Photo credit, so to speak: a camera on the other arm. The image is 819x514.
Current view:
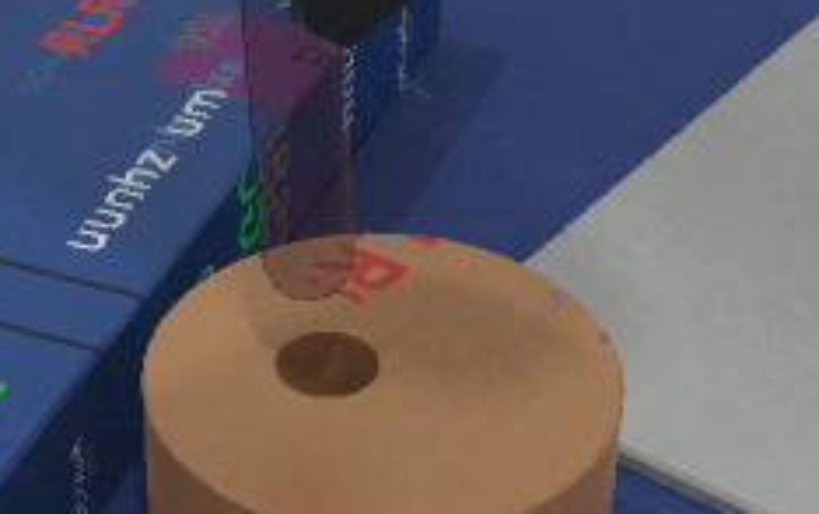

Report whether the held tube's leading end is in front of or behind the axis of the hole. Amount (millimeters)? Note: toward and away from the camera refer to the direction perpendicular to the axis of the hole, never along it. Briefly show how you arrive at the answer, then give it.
Tip at (310, 293), hole at (327, 364)
Gap along the axis ≈ 10.2 mm
Pushed straight in, it lands at (310, 381)
Its miss has a component of 17.1 px toward the viewer
Scale that way ≈ 6.7 px/mm
Offset = 17.1 / 6.7 = 2.6 mm
Final answer: In front, 2.6 mm
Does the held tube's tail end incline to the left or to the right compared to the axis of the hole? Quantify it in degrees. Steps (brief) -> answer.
Tip at (310, 293)
20 mm back along its center line: (297, 96)
If it were straight, that would be at (312, 103)
The difference has a component of 15.3 px to the left
At about 11.79 px/mm, that's 15.3 / 11.79 = 1.3 mm
Its tail end leans asin(1.3 / 20) = 4° that way, so its tip points to the right
Final answer: Left, 4 degrees
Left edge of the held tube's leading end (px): (289, 294)
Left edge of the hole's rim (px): (274, 363)
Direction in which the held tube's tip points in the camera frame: [0.06, 0.83, 0.55]
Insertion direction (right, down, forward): [0.00, 0.80, 0.60]
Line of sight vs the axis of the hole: 51 degrees
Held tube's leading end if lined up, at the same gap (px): (328, 276)
